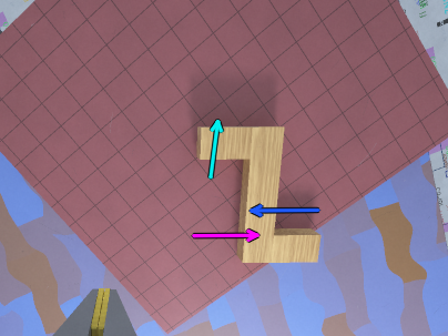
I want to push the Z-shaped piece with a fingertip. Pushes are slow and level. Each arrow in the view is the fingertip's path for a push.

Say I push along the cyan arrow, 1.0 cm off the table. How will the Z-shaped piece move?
It slides, and turns clockwise by about 15° (seen from above).
